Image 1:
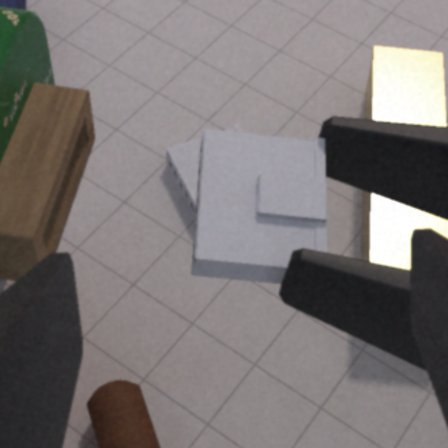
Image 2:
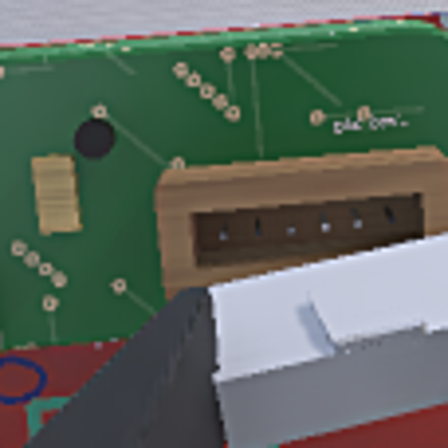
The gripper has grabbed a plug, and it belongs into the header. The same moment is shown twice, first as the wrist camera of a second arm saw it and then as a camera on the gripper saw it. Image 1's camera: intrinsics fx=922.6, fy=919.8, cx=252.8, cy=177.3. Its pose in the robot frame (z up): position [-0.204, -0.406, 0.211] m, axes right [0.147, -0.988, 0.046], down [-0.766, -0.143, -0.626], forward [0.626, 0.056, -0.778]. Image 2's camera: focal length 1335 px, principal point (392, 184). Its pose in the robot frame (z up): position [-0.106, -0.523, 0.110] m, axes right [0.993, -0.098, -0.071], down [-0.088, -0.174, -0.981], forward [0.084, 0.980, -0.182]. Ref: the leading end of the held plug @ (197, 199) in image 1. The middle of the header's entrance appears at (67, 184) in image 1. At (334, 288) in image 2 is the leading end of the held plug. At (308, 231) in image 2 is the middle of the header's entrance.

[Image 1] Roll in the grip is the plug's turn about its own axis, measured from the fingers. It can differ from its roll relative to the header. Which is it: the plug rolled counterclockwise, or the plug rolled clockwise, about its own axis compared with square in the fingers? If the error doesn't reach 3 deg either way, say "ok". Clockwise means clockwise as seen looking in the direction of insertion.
counterclockwise
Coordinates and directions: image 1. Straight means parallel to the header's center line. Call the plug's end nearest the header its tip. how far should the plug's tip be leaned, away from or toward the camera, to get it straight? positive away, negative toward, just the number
+10°
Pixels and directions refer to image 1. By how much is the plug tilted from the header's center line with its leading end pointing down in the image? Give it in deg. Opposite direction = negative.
2
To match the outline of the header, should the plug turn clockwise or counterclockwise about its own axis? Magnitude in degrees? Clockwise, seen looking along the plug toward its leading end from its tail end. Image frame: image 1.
clockwise, 5 deg
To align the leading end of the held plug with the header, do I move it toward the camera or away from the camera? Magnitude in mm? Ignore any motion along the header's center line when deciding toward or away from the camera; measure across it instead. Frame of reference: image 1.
toward, 2 mm
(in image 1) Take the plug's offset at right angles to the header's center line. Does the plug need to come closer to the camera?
Yes.
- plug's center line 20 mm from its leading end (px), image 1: (302, 211)
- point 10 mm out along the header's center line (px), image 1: (120, 192)
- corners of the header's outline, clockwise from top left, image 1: (85, 116), (88, 140), (47, 258), (42, 235)
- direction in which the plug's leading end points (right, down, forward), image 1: [-0.99, -0.11, -0.12]
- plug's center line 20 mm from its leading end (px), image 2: (378, 363)
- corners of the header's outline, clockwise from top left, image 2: (189, 213), (422, 192), (426, 248), (194, 269)
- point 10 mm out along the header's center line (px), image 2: (312, 249)
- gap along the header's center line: 24 mm
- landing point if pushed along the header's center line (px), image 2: (323, 239)
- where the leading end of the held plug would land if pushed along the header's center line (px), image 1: (70, 181)
